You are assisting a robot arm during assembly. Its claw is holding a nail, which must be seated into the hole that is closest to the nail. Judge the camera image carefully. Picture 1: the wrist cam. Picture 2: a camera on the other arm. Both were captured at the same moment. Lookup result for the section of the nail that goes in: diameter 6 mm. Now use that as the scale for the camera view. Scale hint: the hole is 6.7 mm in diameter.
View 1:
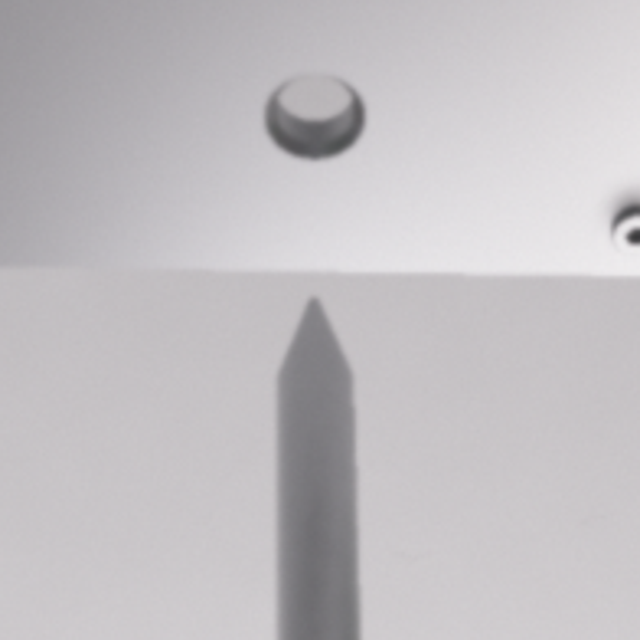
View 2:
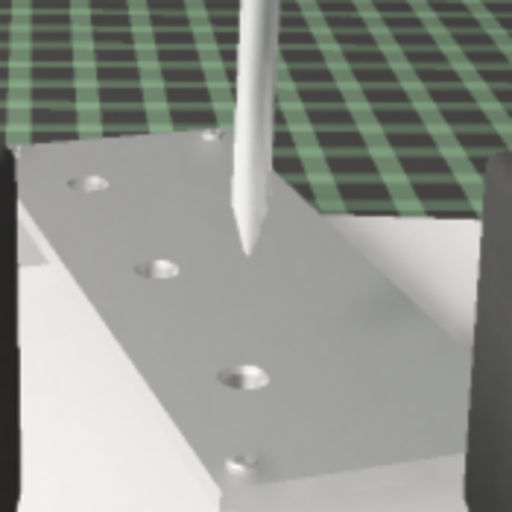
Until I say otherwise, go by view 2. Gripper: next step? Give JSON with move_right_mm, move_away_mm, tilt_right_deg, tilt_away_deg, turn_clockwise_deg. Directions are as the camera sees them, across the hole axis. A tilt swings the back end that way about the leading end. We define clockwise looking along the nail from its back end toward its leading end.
{"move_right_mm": 0.0, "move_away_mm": 0.0, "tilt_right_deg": 0, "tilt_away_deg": 1, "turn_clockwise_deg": 0}
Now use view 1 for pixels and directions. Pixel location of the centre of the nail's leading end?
[314, 300]
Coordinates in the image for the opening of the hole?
[315, 117]
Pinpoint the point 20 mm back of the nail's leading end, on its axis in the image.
[316, 488]
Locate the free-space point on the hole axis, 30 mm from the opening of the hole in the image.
[314, 369]
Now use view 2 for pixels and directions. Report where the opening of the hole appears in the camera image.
[243, 377]
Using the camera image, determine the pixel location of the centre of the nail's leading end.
[248, 254]
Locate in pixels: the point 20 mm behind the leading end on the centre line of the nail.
[254, 137]
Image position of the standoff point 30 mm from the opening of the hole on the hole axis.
[250, 210]
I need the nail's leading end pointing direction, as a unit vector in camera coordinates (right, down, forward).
[-0.04, 0.89, 0.44]
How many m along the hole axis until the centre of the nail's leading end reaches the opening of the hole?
0.0223 m
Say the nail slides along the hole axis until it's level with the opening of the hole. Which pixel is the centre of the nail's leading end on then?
[242, 377]
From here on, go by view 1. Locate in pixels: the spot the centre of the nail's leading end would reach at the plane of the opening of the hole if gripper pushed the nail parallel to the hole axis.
[314, 117]
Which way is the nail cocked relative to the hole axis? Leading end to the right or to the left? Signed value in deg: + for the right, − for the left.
-1
